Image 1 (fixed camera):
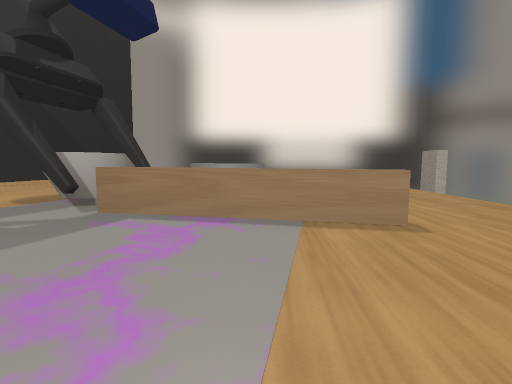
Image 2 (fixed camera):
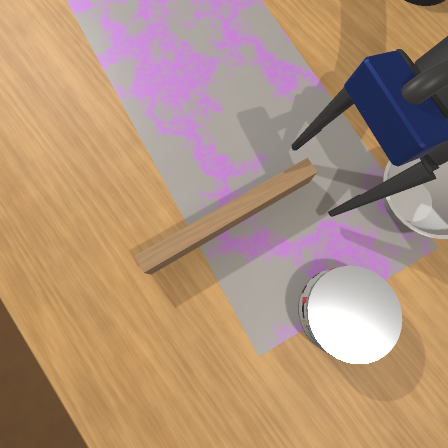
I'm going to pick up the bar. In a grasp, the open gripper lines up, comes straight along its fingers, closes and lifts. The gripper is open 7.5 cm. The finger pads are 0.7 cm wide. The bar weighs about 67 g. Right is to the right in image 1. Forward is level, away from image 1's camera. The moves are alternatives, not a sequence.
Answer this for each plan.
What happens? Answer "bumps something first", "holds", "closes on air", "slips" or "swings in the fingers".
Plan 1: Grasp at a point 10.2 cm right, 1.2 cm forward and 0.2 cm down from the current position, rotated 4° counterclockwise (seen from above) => bumps something first
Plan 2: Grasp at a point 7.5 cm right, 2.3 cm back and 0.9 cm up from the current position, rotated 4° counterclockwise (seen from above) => holds
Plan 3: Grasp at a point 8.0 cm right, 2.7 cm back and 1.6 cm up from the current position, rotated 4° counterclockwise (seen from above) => slips
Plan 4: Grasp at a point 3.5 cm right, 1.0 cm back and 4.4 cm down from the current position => bumps something first
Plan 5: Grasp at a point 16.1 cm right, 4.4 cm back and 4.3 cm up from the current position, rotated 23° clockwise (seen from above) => closes on air
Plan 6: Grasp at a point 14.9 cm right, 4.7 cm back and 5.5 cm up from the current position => closes on air
